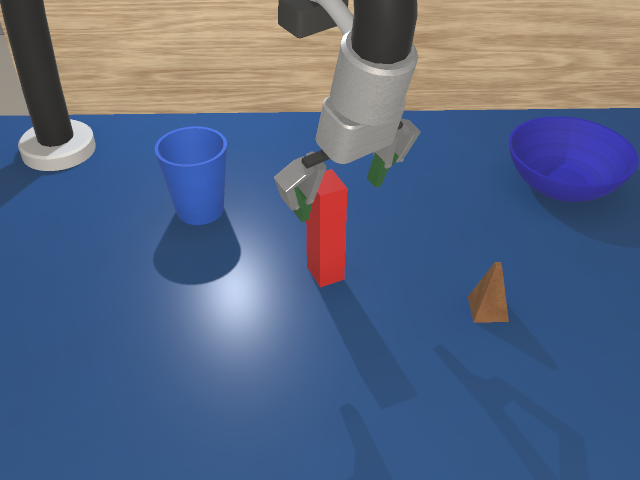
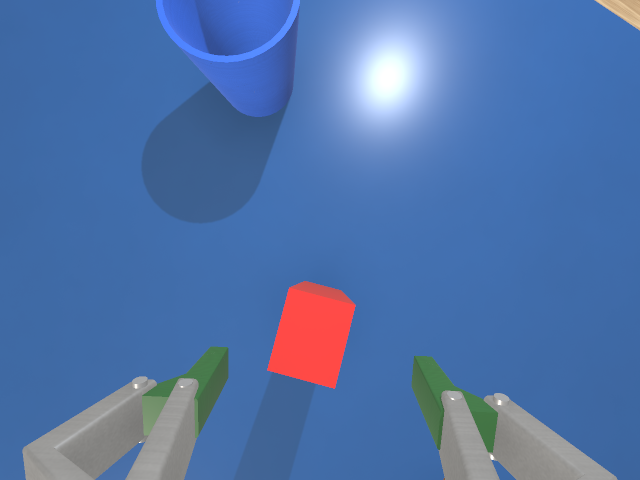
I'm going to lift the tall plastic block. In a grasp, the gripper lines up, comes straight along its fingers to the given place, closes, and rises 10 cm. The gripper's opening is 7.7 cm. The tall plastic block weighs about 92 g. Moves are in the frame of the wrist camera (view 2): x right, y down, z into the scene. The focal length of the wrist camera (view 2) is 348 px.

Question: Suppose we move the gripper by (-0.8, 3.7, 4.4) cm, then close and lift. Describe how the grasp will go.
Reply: The fingers miss it, and close on air.
